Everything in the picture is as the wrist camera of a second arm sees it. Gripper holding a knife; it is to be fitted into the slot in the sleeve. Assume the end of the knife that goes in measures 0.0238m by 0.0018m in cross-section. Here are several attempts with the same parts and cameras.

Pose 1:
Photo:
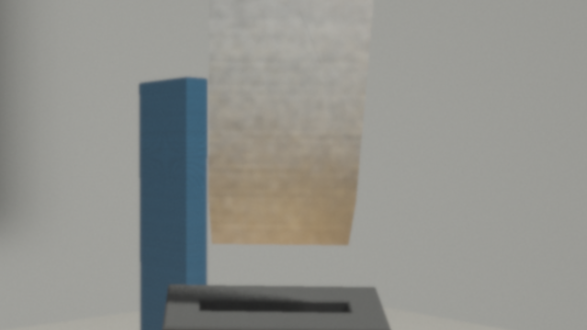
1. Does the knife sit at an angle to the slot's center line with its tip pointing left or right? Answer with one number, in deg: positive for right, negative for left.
0
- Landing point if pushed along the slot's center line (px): (276,305)
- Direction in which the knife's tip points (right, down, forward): [0.00, 0.91, 0.41]

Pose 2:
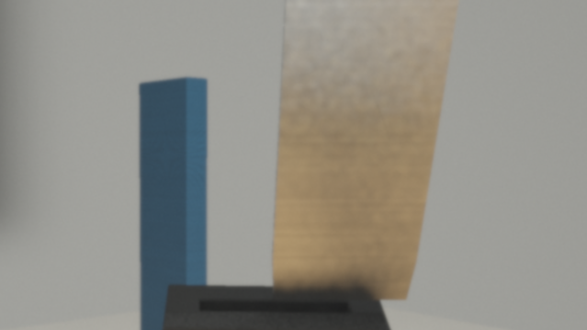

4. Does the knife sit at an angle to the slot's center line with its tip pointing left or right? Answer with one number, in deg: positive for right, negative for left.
-1
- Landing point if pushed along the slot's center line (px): (338,306)
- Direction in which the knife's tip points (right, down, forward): [0.01, 0.86, 0.52]
